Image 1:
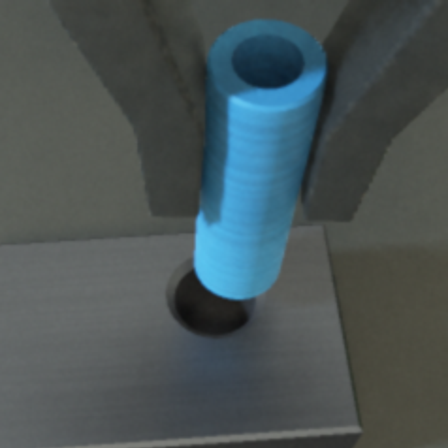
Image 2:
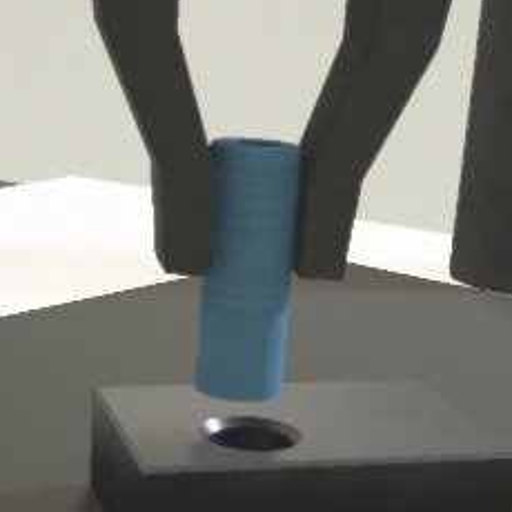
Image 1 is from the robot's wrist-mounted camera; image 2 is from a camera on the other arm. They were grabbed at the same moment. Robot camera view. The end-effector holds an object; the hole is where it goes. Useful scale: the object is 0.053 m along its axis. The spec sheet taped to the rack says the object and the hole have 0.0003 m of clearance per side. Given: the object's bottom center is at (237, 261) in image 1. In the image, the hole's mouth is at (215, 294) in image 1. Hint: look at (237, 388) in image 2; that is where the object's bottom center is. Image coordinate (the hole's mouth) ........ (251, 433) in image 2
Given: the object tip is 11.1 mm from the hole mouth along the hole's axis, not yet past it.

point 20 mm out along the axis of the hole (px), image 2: (258, 348)
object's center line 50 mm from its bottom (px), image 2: (254, 159)
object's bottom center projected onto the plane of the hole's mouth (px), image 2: (234, 435)
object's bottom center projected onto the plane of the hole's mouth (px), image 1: (233, 289)

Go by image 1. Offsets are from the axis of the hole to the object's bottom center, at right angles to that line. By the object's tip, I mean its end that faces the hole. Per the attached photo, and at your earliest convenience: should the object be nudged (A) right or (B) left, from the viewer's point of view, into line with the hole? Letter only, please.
B

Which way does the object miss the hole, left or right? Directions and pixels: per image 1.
right

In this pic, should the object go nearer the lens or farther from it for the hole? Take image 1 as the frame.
Nearer

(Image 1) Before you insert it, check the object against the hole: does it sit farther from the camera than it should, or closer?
Farther
